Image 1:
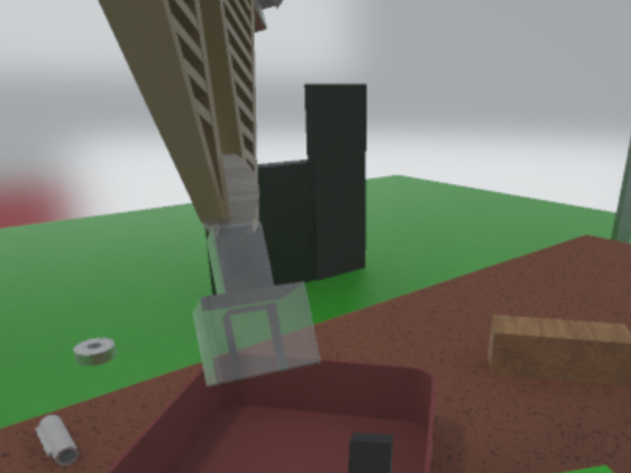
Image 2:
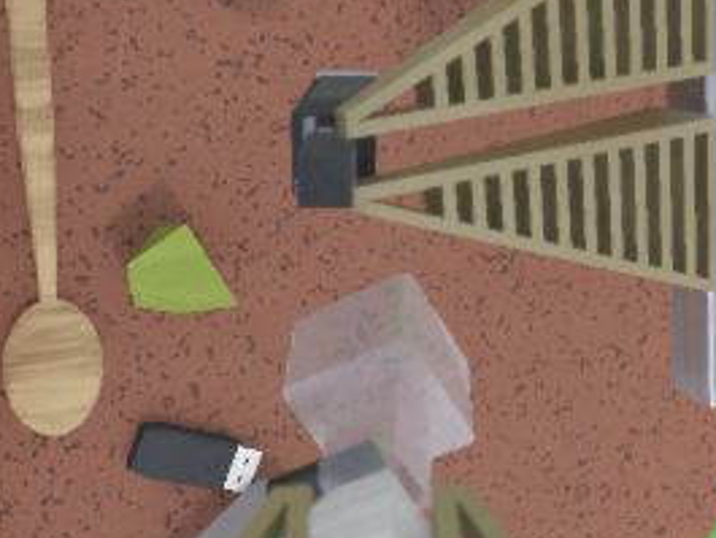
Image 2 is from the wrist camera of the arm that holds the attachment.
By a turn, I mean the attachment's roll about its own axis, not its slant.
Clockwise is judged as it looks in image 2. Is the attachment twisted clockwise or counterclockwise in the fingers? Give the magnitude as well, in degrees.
29 deg counterclockwise
